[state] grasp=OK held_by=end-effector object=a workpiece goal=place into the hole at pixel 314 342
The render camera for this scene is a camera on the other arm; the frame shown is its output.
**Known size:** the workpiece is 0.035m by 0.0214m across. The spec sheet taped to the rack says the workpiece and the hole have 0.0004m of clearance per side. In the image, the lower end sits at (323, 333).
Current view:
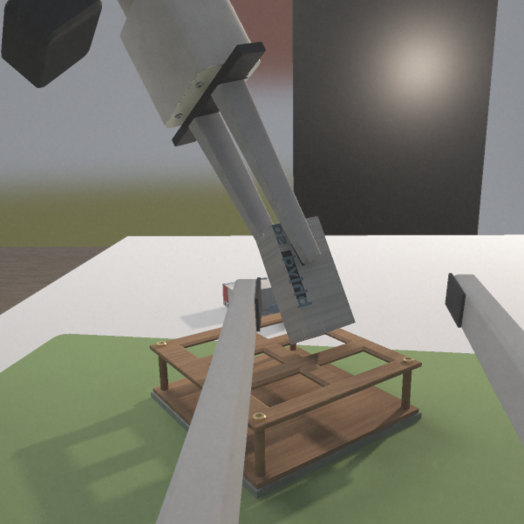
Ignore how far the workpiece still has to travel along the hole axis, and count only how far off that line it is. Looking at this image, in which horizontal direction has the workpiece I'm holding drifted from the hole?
To the right.
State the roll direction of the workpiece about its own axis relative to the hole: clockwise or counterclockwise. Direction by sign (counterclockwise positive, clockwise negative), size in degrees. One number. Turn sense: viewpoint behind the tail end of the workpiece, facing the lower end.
0
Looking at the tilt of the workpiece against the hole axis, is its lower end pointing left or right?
right
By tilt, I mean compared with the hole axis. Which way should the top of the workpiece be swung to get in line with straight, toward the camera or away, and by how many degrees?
Toward the camera, 21°
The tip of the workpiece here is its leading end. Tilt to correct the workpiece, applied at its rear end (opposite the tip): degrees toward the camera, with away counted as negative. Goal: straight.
21°
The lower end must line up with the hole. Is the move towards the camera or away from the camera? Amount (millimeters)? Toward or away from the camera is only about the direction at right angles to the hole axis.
12.9 mm away
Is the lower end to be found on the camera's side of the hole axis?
yes
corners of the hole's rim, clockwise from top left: (281, 343), (325, 330), (348, 341), (303, 355)
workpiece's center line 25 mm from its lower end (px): (309, 294)
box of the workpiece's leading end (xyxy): [290, 322, 355, 344]
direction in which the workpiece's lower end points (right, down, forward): [0.32, 0.94, -0.12]
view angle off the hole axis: 67 degrees
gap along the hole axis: 11.0 mm
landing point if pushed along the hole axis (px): (323, 350)
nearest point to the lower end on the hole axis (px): (315, 325)
